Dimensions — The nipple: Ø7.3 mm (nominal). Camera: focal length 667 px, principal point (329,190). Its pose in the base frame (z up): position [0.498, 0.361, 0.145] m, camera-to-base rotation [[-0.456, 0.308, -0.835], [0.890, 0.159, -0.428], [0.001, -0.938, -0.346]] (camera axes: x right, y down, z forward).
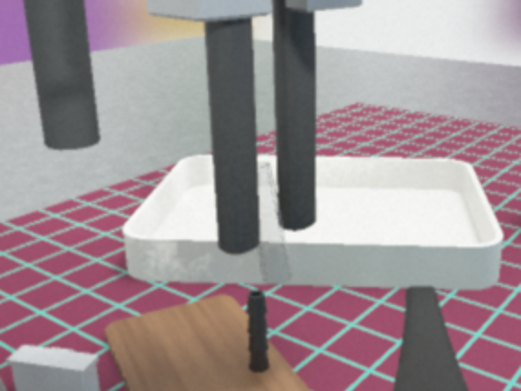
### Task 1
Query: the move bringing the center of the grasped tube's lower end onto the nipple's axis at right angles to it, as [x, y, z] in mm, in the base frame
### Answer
[0.2, -8.8, 0.0]

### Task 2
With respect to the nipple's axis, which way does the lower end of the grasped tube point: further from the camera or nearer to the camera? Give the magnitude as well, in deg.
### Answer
5 degrees nearer

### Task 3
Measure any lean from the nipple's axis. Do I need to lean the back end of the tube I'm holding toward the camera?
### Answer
Yes.

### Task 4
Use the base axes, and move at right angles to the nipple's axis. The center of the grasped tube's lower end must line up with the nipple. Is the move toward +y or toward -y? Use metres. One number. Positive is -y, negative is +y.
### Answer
0.0088

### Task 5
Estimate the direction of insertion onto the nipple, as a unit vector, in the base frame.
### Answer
[0.00, 0.00, -1.00]

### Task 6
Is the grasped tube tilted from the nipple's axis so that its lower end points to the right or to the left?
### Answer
right

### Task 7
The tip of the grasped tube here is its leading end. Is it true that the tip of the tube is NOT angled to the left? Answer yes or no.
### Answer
yes

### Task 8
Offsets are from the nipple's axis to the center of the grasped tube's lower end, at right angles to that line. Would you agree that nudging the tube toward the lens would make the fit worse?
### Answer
Yes

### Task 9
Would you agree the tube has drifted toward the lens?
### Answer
Yes
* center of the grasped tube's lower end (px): (277,277)
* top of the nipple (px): (256,293)
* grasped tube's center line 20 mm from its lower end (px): (266,221)
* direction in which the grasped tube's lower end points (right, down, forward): [0.17, 0.95, 0.27]
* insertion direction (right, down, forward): [0.00, 0.94, 0.35]
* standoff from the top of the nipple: 0.0081 m
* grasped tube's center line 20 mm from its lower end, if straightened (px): (276,222)
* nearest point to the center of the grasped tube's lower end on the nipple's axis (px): (255,272)
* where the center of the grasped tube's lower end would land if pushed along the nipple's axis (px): (278,299)
